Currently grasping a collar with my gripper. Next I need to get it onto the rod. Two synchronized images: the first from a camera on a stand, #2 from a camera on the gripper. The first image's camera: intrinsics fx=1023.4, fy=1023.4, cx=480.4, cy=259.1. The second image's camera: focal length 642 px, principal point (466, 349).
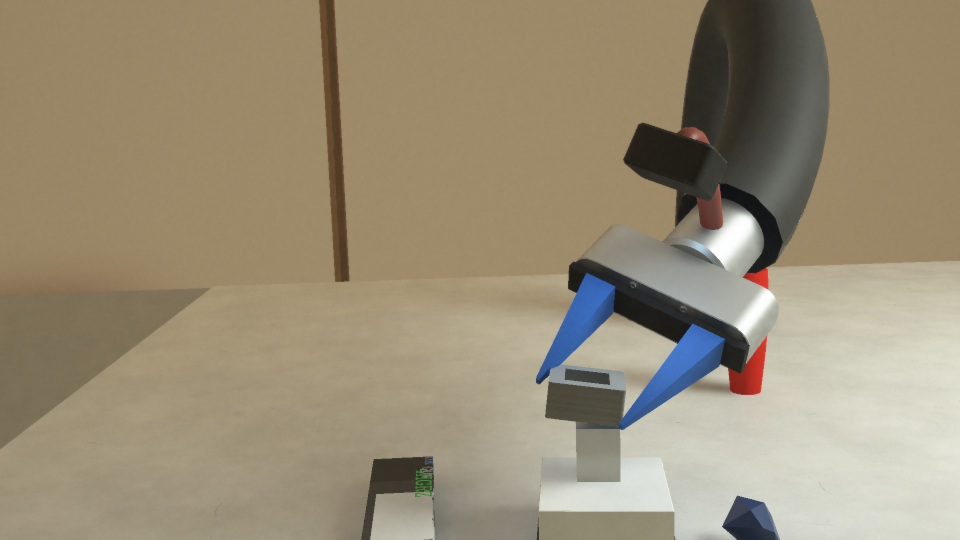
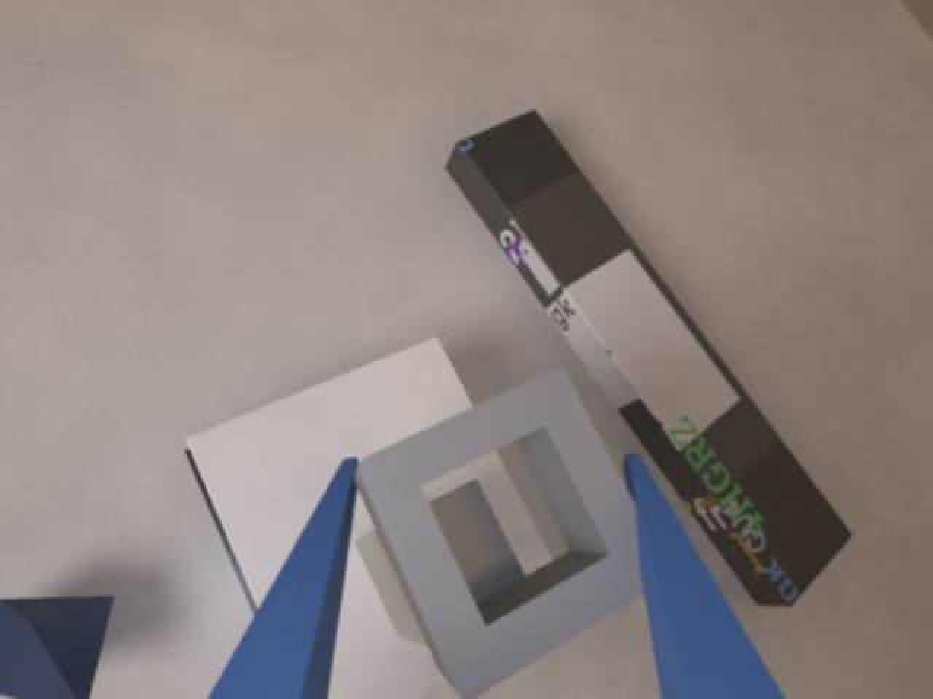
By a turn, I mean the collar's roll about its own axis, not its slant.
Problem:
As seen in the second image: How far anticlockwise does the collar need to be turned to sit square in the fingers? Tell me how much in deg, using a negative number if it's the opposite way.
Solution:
-26
